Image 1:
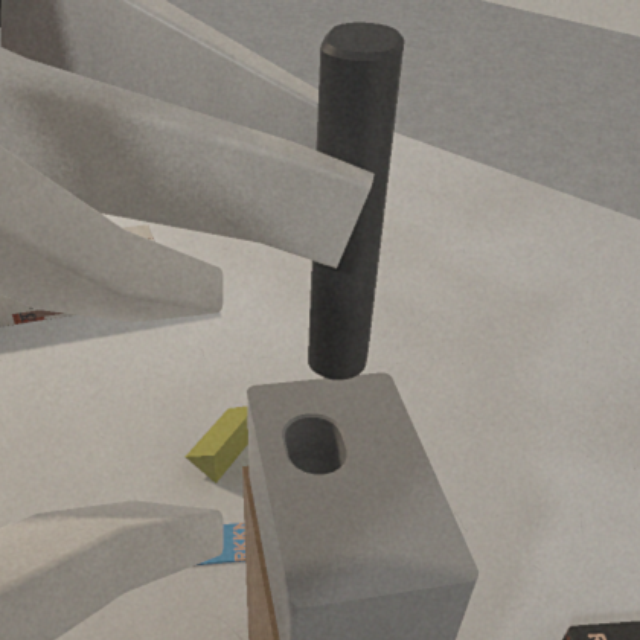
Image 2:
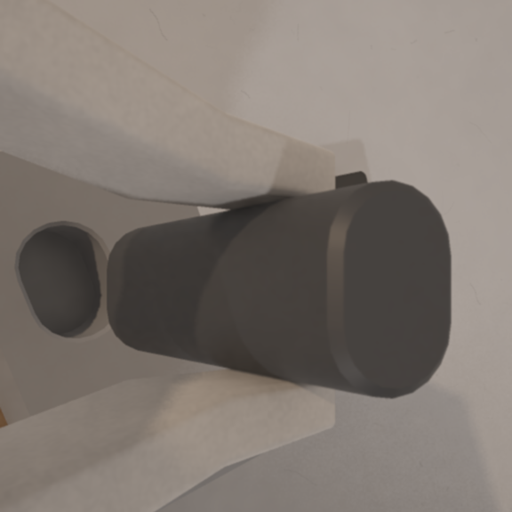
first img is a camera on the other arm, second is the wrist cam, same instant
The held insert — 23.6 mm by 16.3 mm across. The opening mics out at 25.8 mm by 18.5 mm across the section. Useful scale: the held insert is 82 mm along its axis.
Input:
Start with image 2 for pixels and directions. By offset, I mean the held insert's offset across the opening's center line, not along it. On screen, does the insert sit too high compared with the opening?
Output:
No

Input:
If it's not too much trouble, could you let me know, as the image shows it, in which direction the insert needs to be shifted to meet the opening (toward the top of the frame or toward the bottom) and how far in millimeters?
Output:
Toward the top of the frame, 1.7 mm

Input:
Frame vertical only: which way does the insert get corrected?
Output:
Toward the top

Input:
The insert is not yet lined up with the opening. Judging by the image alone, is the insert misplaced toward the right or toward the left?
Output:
Toward the right

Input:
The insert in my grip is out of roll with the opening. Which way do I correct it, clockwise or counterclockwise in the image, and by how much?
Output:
Counterclockwise, by 21°.

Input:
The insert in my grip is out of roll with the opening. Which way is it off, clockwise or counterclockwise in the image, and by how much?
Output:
Clockwise, by 21°.
